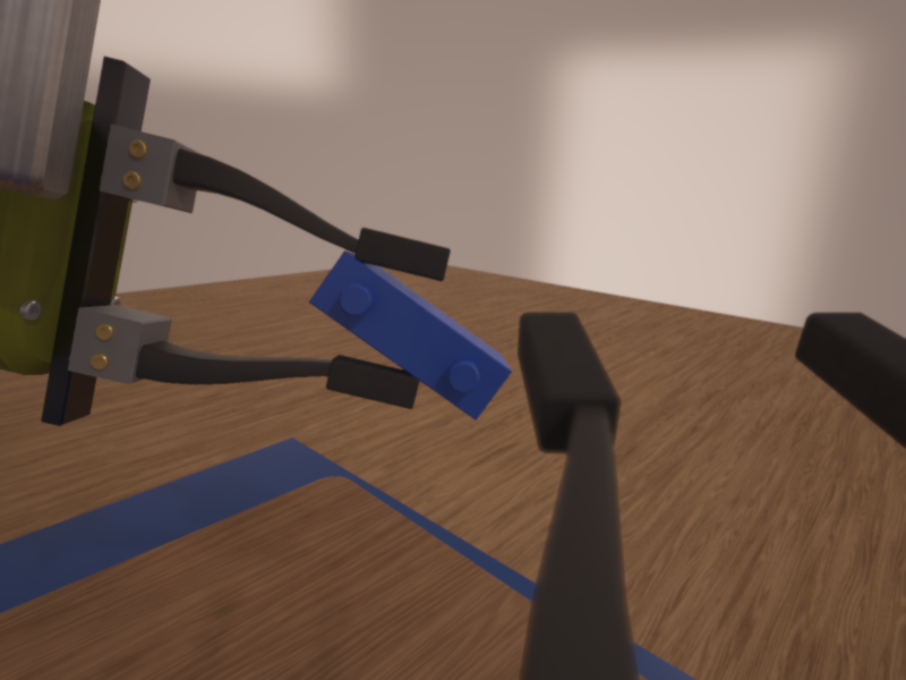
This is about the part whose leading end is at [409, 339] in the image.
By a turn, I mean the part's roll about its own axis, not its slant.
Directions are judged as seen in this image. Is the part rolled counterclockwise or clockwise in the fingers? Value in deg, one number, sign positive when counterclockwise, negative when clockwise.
-22

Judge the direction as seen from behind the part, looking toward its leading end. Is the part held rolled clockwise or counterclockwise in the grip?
Counterclockwise

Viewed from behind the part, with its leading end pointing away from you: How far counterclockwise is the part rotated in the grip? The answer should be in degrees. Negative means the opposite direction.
22
